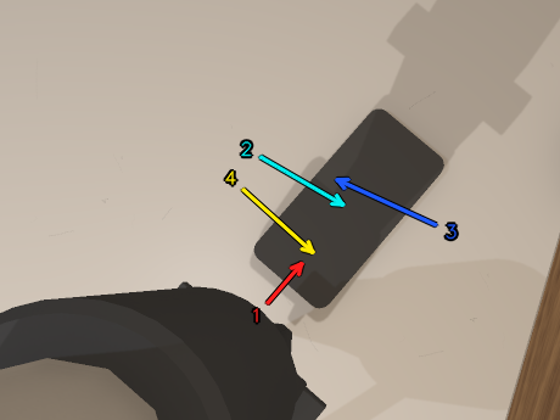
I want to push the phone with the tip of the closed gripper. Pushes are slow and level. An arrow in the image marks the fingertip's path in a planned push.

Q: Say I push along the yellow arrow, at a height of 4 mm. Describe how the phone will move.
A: It slides, and turns counterclockwise by about 25° (seen from above).
